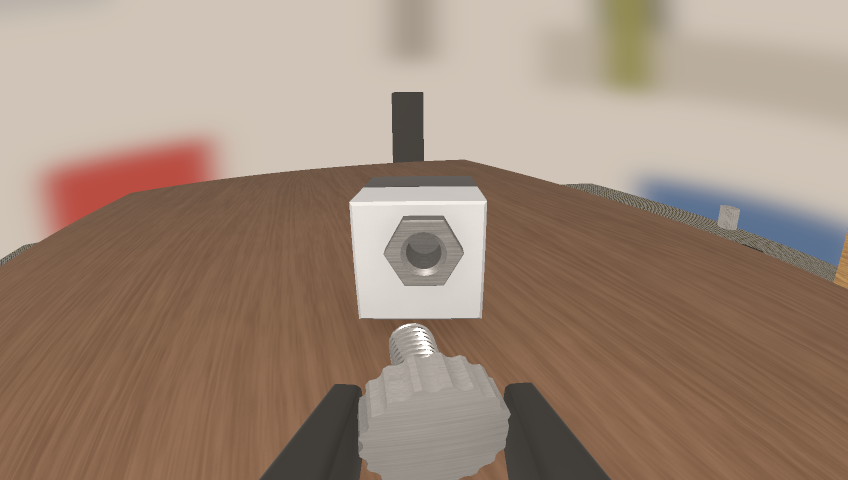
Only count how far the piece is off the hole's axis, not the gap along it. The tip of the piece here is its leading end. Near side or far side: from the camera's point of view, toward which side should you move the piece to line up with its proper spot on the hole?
Near side
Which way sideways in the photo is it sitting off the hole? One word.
left
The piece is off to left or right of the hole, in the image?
Left
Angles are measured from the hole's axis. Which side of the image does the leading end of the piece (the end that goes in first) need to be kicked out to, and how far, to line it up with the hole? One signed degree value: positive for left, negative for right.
-10°
